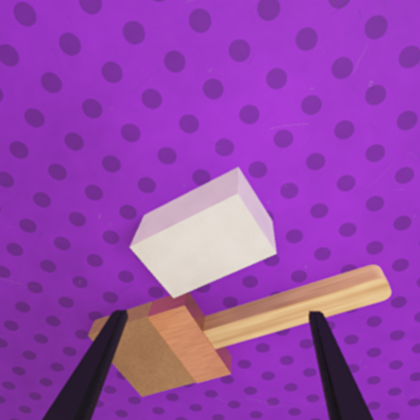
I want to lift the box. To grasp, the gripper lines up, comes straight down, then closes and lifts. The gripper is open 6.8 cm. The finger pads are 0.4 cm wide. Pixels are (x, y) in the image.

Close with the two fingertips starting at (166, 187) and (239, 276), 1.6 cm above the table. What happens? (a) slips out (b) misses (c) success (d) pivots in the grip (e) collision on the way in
c
